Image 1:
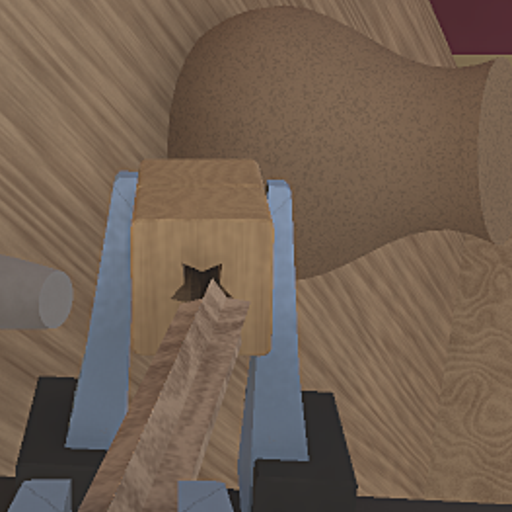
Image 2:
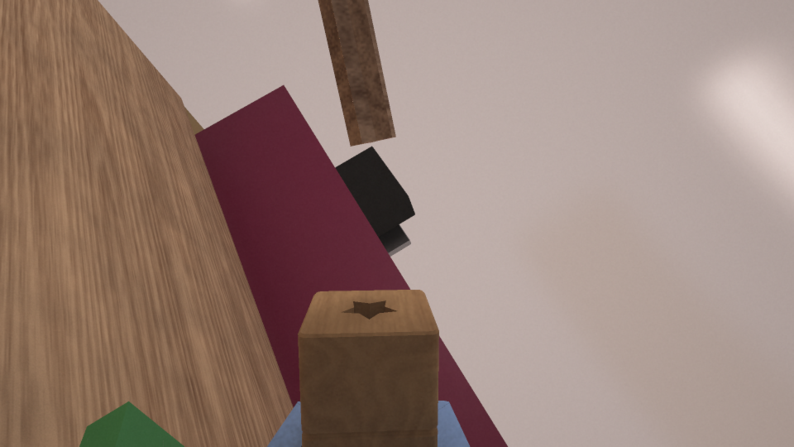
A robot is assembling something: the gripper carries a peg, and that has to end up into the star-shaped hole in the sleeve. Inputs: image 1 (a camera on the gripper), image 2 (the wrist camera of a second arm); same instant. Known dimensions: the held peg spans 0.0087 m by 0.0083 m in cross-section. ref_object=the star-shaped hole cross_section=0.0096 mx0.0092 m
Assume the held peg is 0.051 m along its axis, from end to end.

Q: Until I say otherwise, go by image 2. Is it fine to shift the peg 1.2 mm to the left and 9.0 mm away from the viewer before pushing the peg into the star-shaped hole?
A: Not yet. That move goes the wrong way. Tilt the peg's rear end 12° to the right, pivoting on its leading end. Roll it 29° anticlockwise, as seen from its rear end. Move the peg 1.2 mm to the left and 9.0 mm toward the viewer. Then slide it straight in.

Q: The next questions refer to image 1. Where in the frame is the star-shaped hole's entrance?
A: (202, 289)

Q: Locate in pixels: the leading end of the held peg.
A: (216, 313)

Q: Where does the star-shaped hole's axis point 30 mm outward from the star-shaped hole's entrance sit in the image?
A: (206, 389)

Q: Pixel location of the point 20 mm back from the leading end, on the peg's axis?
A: (183, 395)

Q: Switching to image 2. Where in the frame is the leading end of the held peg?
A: (374, 141)

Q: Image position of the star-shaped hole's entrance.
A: (369, 308)

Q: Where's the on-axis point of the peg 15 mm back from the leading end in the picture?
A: (356, 56)

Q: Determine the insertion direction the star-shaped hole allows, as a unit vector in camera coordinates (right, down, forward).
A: [0.00, 0.99, 0.15]

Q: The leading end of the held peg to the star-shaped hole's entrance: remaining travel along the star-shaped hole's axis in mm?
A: 28.4 mm

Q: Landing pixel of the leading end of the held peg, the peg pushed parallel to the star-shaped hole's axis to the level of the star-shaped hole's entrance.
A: (375, 292)

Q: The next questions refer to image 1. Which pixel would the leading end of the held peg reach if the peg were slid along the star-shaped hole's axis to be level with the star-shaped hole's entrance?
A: (210, 231)
